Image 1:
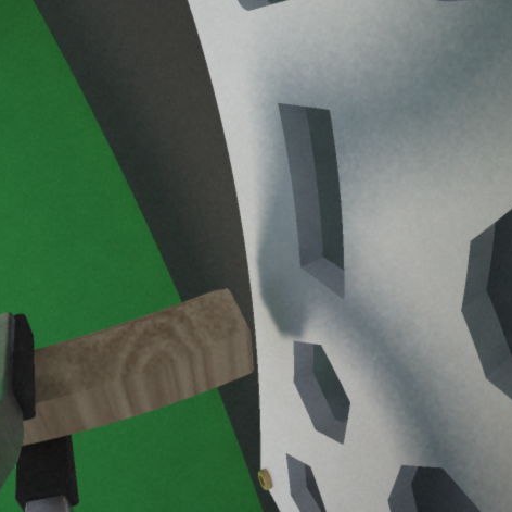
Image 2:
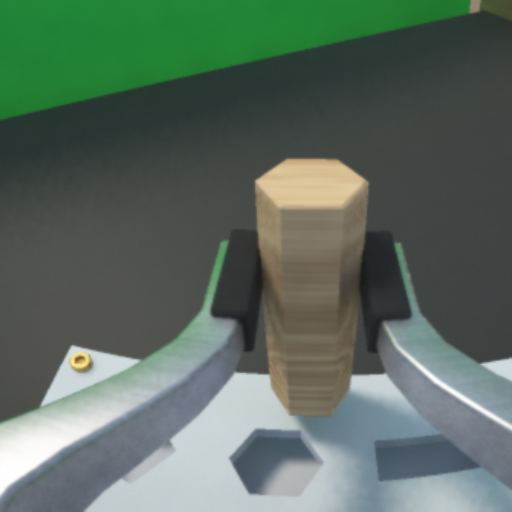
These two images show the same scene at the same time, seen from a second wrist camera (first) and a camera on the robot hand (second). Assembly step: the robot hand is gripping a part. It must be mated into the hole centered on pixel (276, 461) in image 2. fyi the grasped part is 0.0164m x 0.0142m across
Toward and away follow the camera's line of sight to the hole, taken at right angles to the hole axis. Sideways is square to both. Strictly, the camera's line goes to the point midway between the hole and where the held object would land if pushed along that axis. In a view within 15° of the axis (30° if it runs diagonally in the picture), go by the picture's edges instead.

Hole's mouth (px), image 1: (318, 391)
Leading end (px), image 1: (235, 328)
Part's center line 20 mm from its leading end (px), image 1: (120, 370)
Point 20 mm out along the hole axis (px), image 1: (199, 444)
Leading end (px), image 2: (310, 390)
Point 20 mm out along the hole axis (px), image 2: (270, 418)
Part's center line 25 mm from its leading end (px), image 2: (310, 314)
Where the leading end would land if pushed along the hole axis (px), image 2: (310, 407)
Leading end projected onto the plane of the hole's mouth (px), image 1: (274, 311)
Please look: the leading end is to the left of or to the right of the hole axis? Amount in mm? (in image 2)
7.8 mm right
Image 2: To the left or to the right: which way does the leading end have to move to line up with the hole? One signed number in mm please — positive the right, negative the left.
-7.8
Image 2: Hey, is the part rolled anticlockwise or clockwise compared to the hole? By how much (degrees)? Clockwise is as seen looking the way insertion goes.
0.0°
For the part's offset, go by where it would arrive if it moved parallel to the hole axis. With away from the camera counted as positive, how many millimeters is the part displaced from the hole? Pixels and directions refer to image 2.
14.1 mm
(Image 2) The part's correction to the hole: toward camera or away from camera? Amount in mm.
Toward camera, 14.1 mm.
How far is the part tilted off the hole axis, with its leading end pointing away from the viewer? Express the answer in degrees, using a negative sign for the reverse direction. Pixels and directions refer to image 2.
-0.4
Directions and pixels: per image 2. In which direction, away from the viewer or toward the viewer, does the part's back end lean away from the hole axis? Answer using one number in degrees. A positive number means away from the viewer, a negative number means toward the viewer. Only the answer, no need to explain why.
0.4
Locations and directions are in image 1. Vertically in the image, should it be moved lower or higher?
Lower
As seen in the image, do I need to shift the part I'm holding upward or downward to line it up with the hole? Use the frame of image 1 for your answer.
downward
